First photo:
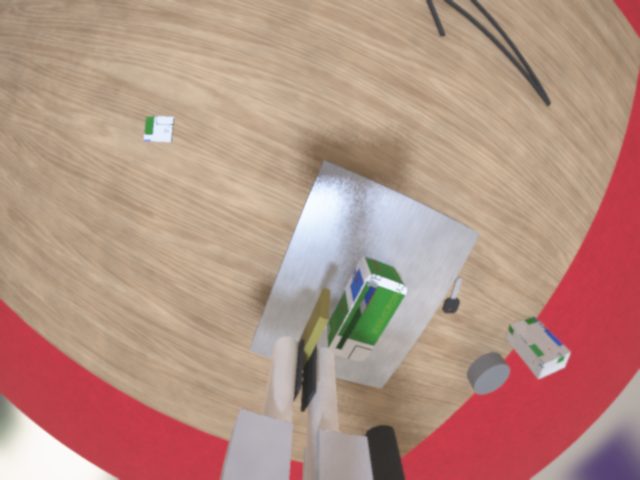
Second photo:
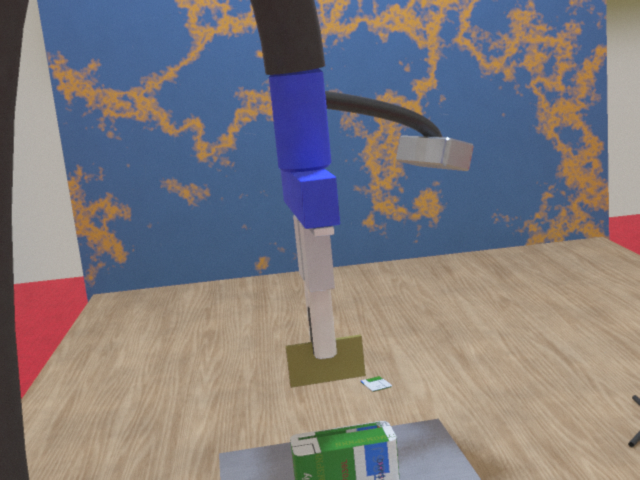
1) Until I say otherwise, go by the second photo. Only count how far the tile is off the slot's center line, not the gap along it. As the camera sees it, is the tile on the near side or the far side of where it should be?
the far side

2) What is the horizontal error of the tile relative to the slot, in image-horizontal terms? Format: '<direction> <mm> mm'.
left 4 mm

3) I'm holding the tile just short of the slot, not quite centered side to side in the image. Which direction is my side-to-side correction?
Rightward.

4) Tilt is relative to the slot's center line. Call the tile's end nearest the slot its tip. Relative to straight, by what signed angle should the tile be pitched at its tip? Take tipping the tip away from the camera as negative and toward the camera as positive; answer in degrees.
-4°

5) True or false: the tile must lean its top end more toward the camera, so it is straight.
True

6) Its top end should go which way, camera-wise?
Toward the camera.
